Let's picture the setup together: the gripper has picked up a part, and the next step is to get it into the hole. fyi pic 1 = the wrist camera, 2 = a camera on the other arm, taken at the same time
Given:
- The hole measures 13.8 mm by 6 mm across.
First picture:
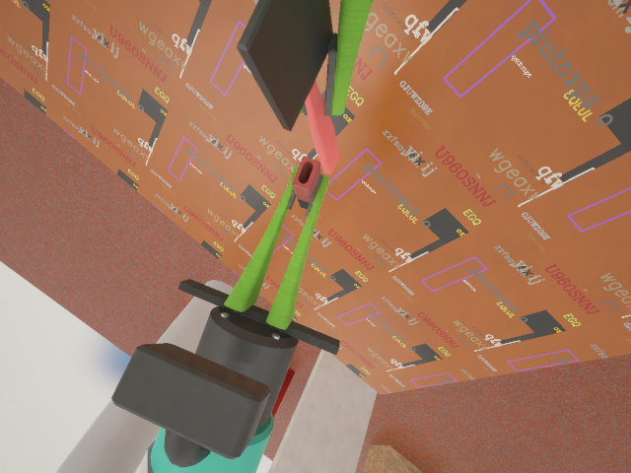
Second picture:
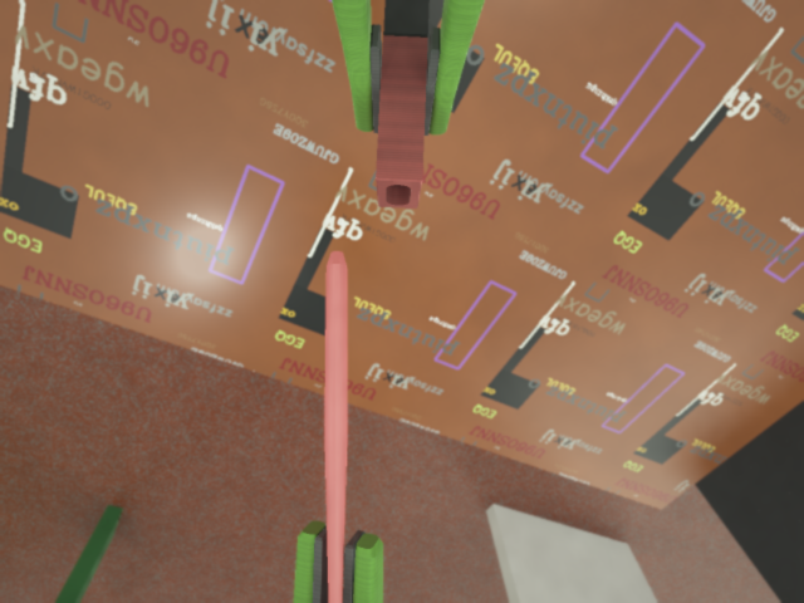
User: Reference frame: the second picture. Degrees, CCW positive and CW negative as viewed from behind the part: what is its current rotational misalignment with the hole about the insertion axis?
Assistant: -4°
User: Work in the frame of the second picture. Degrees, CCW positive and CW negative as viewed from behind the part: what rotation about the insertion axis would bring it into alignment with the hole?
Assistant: 4°
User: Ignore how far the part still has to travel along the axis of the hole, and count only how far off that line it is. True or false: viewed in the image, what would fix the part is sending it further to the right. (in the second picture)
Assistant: True
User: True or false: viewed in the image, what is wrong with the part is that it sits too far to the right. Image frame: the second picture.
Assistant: False
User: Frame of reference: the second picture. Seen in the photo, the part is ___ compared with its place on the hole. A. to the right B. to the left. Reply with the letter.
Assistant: B
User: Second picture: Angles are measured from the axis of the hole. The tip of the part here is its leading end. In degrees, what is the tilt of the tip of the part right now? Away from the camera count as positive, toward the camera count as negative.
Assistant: +5°
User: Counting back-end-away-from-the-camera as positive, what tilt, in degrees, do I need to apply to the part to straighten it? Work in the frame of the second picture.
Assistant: 5 degrees
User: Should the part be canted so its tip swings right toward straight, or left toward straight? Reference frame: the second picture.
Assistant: Right
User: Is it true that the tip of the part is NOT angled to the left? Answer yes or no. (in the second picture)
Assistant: no
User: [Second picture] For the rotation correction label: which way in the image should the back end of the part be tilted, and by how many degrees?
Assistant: Left, 4°
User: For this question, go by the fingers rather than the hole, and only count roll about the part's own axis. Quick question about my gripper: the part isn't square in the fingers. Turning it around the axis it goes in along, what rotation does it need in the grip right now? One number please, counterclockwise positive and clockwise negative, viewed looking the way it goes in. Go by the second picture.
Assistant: 23°
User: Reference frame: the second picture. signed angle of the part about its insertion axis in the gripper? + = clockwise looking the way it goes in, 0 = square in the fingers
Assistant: +23°
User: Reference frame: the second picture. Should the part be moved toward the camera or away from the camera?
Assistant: toward the camera
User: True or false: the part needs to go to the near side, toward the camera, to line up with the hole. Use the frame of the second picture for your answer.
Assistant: True
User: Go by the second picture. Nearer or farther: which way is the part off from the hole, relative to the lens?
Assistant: Farther
